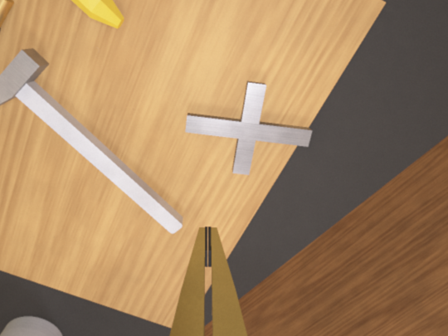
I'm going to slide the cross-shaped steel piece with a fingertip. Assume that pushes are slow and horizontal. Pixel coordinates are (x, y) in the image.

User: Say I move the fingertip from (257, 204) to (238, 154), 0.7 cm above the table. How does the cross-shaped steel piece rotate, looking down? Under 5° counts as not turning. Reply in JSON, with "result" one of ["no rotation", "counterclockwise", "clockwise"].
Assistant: {"result": "clockwise"}
